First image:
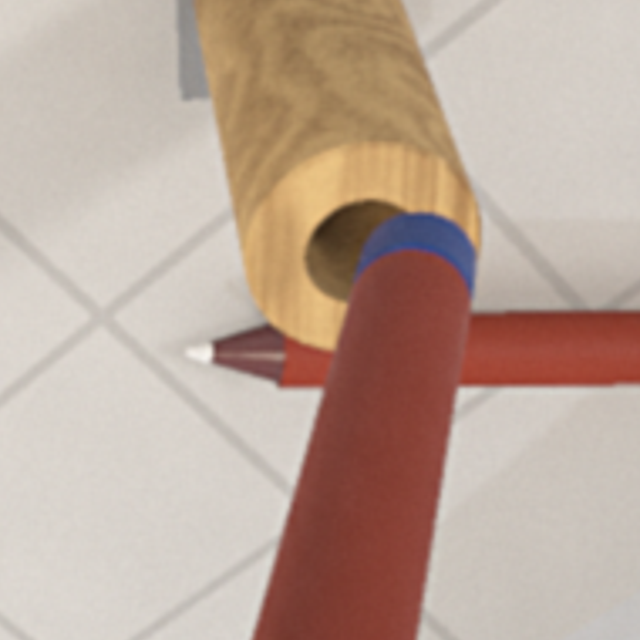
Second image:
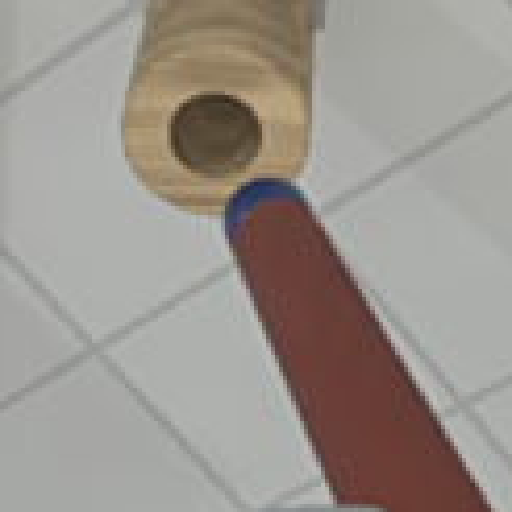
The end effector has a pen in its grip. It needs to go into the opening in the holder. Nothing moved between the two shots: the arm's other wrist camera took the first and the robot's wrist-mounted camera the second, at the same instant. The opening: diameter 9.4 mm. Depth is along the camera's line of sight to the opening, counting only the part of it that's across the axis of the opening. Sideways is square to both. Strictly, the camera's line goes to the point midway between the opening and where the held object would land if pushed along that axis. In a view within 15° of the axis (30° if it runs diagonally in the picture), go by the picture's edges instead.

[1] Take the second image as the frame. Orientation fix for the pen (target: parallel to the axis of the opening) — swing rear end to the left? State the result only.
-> Yes

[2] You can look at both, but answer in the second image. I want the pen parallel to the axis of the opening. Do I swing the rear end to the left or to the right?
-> Left

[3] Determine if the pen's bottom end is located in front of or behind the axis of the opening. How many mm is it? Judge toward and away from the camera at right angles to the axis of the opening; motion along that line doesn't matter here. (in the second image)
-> 2.0 mm behind

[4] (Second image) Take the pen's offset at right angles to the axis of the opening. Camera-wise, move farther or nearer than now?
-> Nearer

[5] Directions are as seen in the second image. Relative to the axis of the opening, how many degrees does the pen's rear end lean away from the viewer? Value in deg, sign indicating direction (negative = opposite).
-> -14.6
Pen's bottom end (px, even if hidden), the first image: (419, 261)
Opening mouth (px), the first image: (363, 252)
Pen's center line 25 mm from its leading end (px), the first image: (387, 402)
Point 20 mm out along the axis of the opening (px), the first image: (402, 391)
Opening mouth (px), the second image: (215, 135)
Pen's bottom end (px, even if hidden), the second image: (265, 216)
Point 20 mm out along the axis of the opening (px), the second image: (200, 238)
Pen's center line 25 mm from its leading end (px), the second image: (308, 302)
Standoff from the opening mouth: 11.4 mm
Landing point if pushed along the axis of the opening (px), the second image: (269, 159)
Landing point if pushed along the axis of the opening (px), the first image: (395, 186)
